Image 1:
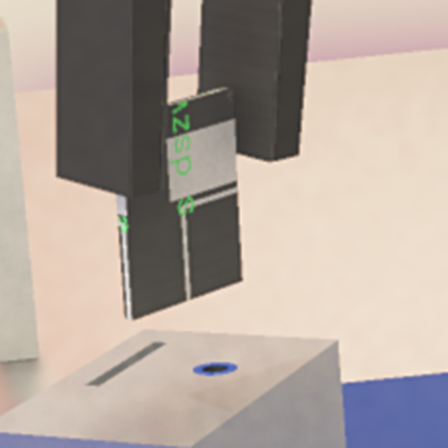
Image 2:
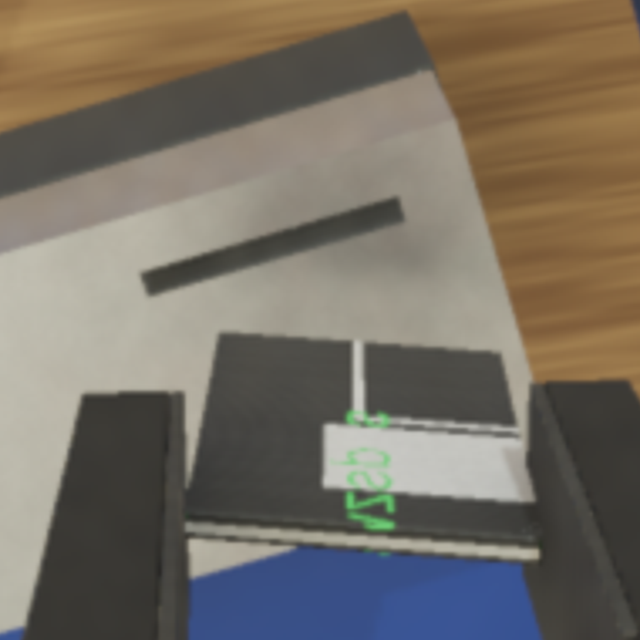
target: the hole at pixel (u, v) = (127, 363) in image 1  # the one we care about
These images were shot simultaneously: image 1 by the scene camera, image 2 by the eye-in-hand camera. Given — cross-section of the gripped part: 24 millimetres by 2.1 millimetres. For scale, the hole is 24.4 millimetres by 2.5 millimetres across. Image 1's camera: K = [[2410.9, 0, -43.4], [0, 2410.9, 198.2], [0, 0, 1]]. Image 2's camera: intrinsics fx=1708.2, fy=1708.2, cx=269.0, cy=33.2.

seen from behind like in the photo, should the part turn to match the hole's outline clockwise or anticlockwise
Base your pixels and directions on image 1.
anticlockwise
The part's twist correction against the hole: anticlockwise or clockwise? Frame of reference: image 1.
The twist correction is anticlockwise.
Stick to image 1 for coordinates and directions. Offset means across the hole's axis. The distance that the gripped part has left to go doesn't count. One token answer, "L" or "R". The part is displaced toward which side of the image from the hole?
R
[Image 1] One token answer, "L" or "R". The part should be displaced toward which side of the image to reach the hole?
L
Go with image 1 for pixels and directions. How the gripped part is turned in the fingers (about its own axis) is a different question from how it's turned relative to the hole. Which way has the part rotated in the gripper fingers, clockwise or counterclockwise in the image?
Clockwise
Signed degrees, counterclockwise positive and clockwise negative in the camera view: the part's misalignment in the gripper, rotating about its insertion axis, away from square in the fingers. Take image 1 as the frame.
-4°
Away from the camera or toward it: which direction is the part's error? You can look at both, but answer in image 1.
Away from the camera.
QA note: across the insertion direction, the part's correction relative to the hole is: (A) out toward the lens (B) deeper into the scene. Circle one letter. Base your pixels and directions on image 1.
A
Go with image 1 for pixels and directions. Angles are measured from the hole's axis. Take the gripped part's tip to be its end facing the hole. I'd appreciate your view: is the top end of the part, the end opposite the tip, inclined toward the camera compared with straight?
Yes
